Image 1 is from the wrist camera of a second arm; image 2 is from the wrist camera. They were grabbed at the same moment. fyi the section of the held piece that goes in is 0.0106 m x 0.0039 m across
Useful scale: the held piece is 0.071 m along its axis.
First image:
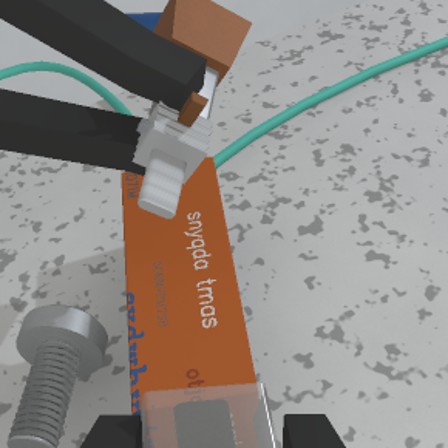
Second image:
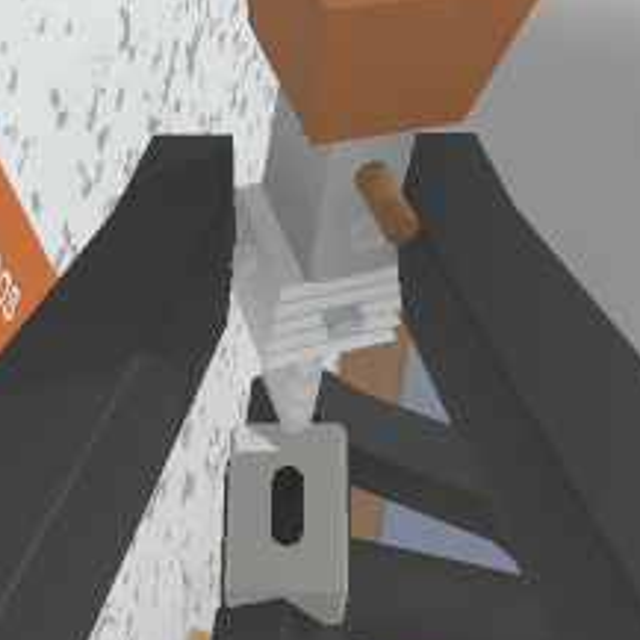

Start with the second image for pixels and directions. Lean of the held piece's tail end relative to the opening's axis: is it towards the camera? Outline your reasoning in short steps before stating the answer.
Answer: If it were straight, the held piece would be seen about 20° from end-on
It's seen about 37° from end-on
Its tail end leans 37 - 20 = 17° away from the camera, so its tip points towards the camera
So: no

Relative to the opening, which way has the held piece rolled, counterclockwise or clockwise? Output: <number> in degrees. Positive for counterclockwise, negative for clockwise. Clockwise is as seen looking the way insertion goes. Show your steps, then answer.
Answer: Across its tip, its midline runs from (271, 399) to (299, 393)
Matched to the opening, that would run from (270, 395) to (300, 397)
So it's rolled about 20° counterclockwise
So: 20

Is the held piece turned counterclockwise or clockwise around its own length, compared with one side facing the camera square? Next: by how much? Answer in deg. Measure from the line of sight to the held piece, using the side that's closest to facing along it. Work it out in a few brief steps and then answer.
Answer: Across its tip, its midline runs from (271, 399) to (299, 393)
Square to the camera, that would run from (270, 393) to (299, 399)
So it's rolled about 30° counterclockwise
So: counterclockwise, 30 degrees

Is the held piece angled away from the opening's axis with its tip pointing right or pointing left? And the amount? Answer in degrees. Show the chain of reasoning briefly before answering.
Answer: Tip at (285, 396)
50 mm back along its center line: (349, 85)
If it were straight, that would be at (288, 200)
The difference has a component of 61.4 px right
At about 10.19 px/mm, that's 61.4 / 10.19 = 6.0 mm
Its tail end leans asin(6.0 / 50) = 7° that way, so its tip points left
So: left, 7 degrees

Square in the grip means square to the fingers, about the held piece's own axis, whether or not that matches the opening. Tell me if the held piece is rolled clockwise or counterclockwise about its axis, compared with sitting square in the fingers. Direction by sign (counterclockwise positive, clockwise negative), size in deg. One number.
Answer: 21

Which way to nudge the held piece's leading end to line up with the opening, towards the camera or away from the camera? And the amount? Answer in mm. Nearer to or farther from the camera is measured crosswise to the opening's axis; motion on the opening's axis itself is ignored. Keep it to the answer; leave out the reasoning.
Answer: away, 3.9 mm

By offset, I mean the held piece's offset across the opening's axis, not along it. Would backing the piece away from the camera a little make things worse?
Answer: No
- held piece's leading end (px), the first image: (156, 210)
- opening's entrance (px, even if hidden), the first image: (200, 406)
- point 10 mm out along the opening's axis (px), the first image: (194, 365)
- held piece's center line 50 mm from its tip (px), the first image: (189, 75)
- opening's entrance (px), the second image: (287, 505)
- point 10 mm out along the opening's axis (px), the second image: (287, 485)
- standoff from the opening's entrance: 57.5 mm
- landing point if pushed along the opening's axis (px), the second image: (283, 531)
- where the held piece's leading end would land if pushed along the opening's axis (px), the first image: (182, 408)

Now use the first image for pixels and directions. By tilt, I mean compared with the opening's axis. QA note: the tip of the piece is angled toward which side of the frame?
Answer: Left

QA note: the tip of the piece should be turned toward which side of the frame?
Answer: Right
